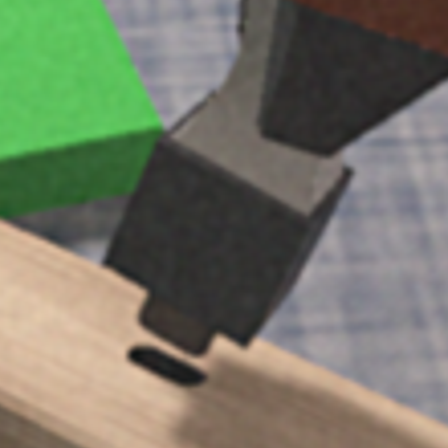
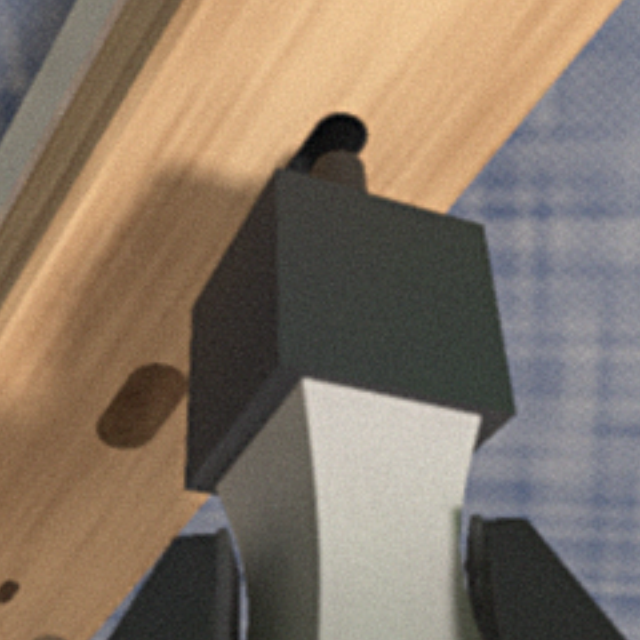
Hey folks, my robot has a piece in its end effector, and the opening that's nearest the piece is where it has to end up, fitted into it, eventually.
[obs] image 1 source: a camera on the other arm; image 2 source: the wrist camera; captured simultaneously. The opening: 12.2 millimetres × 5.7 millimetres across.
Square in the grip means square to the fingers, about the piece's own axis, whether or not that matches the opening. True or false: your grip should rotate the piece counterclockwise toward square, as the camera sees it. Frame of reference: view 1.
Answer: True

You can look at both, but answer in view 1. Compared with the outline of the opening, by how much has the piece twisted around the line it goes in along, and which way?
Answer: Anticlockwise, 8.7°.

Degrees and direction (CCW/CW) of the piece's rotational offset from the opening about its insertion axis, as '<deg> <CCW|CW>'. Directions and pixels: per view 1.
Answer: 8.7 CCW

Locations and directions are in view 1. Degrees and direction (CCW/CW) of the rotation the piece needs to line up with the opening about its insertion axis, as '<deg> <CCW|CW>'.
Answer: 8.7 CW

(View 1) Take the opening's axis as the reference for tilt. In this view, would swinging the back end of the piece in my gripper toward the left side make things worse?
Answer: No

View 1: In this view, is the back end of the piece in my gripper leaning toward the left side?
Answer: No

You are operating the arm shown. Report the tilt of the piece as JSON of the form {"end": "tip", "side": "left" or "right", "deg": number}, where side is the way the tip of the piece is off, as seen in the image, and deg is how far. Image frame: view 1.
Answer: {"end": "tip", "side": "left", "deg": 14.0}
